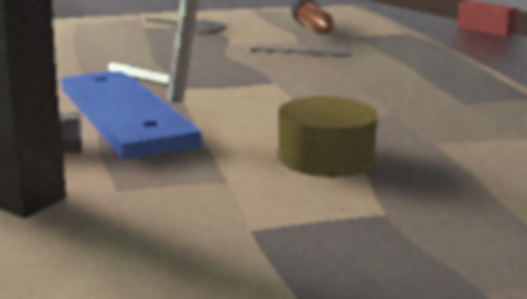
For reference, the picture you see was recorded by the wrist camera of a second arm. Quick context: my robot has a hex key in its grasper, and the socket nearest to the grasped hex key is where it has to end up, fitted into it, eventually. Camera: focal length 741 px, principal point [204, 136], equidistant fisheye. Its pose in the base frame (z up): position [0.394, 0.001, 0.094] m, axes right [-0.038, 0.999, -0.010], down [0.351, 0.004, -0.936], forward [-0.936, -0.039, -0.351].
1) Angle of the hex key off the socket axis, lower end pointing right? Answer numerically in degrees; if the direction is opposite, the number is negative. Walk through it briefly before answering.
Lower end at [175, 100]
30 mm back along its center line: [187, 18]
If it were straight, that would be at [173, 17]
The difference has a component of 13.7 px right
At about 2.93 px/mm, that's 13.7 / 2.93 = 4.7 mm
Its back end leans asin(4.7 / 30) = 9° that way, so its lower end points left
Final answer: -9

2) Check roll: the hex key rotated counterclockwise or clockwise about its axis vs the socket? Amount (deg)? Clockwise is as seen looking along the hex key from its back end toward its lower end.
Unclear from this view: somewhere between 16° clockwise and 46° counterclockwise. A closer look or another angle would help.

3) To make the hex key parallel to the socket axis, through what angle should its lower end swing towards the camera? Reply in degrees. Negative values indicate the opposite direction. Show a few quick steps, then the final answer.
If it were straight, the hex key would be seen about 72° from end-on
It's seen about 71° from end-on
Its back end leans 72 - 71 = 1° towards the camera, so its lower end points away from the camera
Final answer: +1

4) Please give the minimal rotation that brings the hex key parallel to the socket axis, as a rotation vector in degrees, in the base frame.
[9, -1, 0]

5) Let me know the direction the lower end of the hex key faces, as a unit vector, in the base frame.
[-0.01, -0.16, -0.99]

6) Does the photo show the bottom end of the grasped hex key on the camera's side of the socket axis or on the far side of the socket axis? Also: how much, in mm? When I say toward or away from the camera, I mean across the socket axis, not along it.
Unclear from this view: probably between 5.0 mm to the camera's side and 6.0 mm to the far side. I'd look again from closer, or from another side.

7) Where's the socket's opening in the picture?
[151, 123]

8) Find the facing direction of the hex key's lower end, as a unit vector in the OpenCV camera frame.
[-0.15, 0.92, 0.36]

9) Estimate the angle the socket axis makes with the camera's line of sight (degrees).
71°

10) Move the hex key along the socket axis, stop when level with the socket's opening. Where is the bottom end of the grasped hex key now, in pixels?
[175, 119]

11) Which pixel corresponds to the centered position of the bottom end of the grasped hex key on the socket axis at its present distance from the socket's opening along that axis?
[150, 104]
